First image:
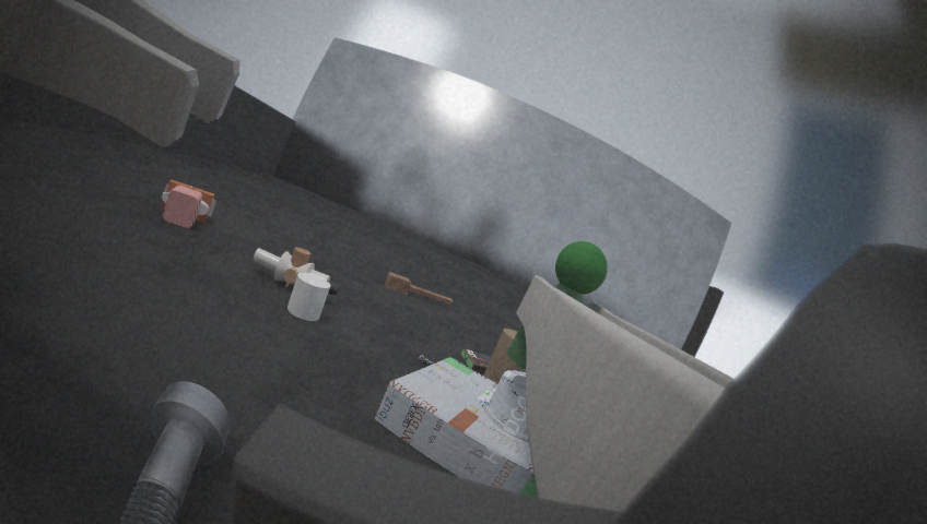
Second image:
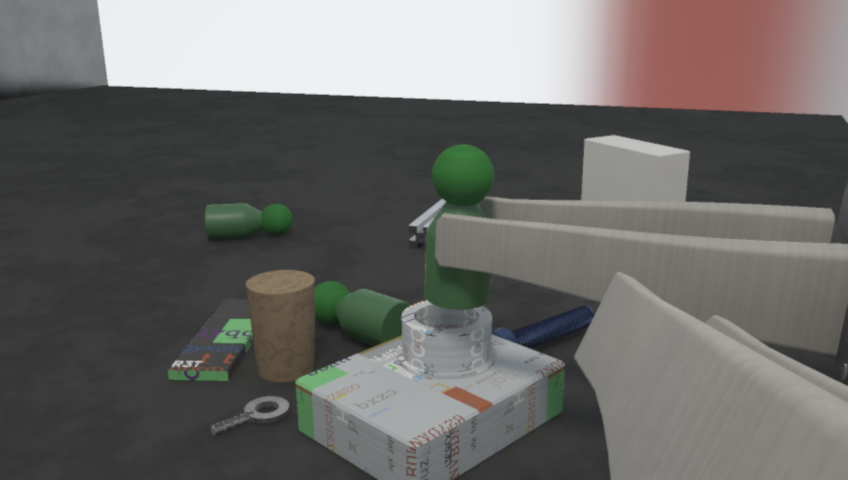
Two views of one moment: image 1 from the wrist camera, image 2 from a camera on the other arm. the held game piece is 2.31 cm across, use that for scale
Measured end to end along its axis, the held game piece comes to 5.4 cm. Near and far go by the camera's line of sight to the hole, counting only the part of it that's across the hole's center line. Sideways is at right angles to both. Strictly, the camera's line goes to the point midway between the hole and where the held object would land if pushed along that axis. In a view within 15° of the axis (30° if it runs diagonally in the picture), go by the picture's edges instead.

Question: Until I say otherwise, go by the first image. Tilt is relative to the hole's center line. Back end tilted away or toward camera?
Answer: toward

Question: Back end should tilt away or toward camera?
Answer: away

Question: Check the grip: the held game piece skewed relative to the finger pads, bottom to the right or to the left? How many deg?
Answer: 0 degrees

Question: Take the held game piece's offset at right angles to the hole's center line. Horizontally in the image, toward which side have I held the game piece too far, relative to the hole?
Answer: The left.

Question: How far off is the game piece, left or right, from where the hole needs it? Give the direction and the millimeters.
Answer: 7 mm left

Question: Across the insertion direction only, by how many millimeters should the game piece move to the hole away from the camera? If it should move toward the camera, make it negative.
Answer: +11 mm

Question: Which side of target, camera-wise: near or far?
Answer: Near.

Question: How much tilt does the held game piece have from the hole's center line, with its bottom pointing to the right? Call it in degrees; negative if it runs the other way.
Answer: -1
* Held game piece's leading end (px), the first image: [531, 364]
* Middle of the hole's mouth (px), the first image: [537, 389]
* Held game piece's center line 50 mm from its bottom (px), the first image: [588, 253]
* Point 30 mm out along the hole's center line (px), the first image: [568, 330]
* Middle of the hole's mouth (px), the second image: [446, 315]
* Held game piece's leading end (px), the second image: [457, 297]
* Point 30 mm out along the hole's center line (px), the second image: [446, 238]
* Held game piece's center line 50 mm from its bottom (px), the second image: [463, 157]
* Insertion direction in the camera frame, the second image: [0.01, 0.95, 0.30]
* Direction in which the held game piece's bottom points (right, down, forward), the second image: [-0.03, 0.95, 0.31]
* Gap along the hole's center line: 1.2 cm
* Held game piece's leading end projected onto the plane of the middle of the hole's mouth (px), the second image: [456, 329]
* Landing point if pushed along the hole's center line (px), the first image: [518, 389]

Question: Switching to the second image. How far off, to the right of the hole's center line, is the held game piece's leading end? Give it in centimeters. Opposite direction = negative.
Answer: +0.4
